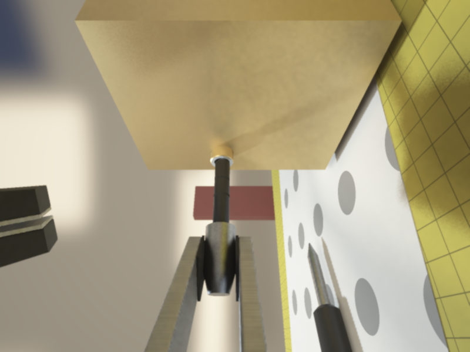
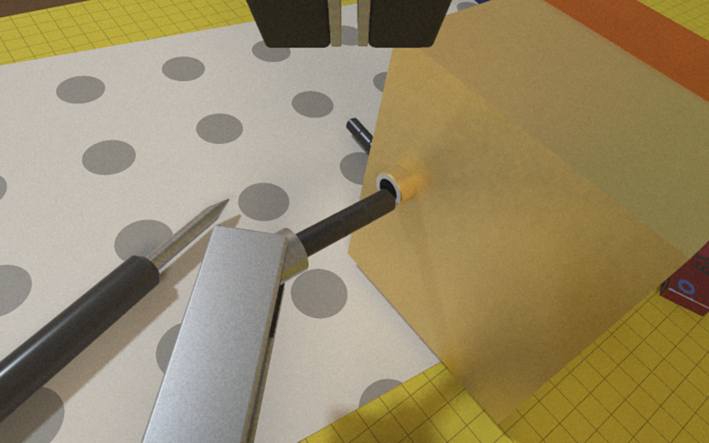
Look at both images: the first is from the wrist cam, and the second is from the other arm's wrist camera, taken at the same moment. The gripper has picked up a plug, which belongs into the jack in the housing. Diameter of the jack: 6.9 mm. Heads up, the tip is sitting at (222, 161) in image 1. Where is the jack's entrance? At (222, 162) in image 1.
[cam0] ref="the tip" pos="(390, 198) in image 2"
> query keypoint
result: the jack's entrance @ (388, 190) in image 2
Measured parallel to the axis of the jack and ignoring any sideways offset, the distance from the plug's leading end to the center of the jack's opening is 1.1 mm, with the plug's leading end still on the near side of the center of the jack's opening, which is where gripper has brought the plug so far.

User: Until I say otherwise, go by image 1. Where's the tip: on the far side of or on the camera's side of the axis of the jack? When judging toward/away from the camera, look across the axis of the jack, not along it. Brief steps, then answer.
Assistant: Image 1: tip at (222, 161), jack at (222, 162)
Image 2: tip at (390, 198), jack at (388, 190)
Let g be the gap along the axis, d the offset away from image 1's camera, and s the offset to the right in image 1
s ≈ 0.2 mm
In image 1 it looks -0.3 mm out along the axis: 0.82 g + 0.57 d = -0.3
In image 2 it looks 2.1 mm across the axis (down is positive): -0.89 d + 0.46 s = 2.1
Solving: g = 1.2 mm, d = -2.3 mm
Answer: Camera's side
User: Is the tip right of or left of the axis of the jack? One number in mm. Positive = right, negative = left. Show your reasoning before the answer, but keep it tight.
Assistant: Tip at (222, 161), jack at (222, 162)
Gap along the axis ≈ 1.1 mm
Pushed straight in, it lands at (222, 159)
Its miss has a component of 0.6 px right
Scale that way ≈ 2.29 px/mm
Offset = 0.6 / 2.29 = 0.3 mm
Answer: 0.3
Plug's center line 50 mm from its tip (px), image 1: (219, 284)
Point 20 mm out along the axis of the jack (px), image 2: (327, 222)
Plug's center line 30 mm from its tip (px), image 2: (294, 249)
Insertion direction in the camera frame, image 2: [0.78, -0.42, 0.47]
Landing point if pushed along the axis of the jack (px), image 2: (393, 196)
